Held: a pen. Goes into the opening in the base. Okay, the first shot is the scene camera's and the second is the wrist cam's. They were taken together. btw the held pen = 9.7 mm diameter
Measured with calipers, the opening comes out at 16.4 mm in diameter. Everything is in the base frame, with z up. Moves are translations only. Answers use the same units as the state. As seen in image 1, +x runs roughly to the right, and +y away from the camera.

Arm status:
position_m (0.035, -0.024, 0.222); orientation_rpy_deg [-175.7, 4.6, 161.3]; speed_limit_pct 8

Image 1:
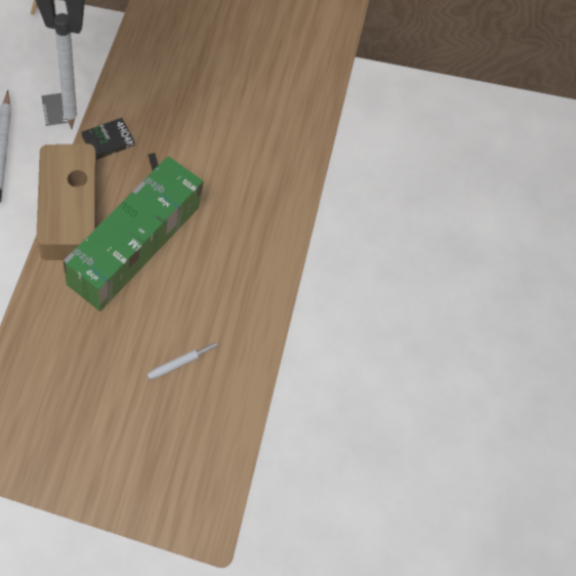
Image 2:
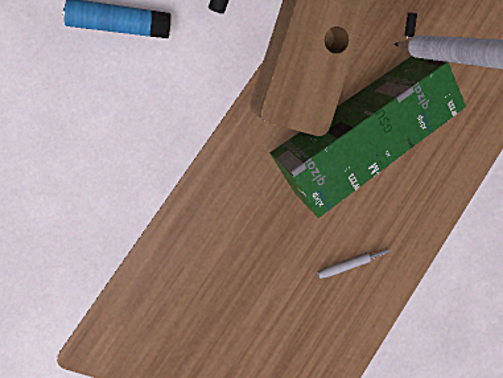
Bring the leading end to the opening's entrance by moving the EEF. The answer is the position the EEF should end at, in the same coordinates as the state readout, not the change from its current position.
(0.036, -0.025, 0.155)
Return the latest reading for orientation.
[-175.7, 4.6, 161.3]
